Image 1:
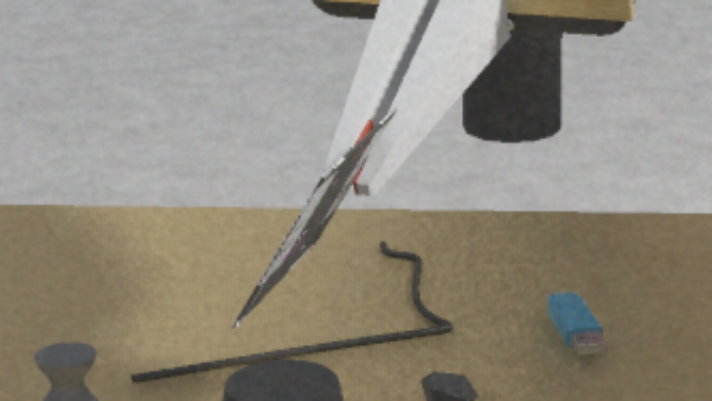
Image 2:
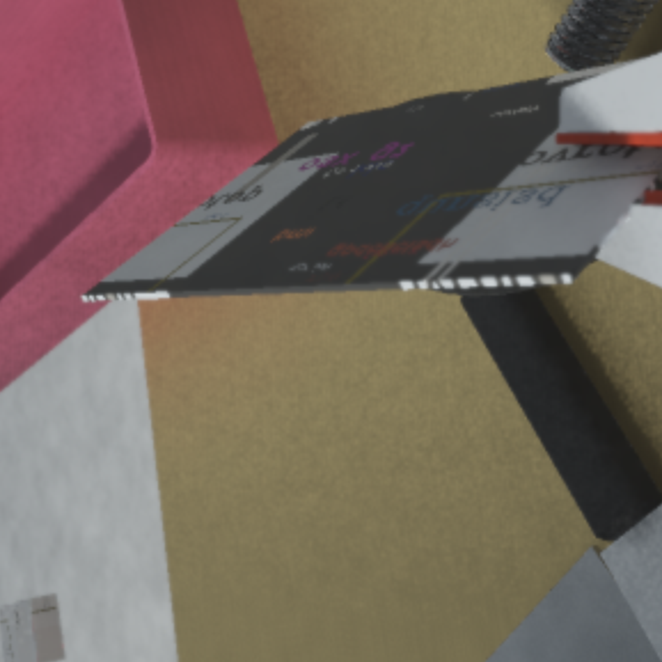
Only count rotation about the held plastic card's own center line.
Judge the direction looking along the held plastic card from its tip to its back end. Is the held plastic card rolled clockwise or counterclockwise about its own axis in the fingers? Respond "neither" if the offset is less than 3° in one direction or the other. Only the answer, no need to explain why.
Clockwise

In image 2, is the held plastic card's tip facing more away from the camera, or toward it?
Away

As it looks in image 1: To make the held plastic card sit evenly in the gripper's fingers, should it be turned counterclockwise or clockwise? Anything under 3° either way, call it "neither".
Counterclockwise
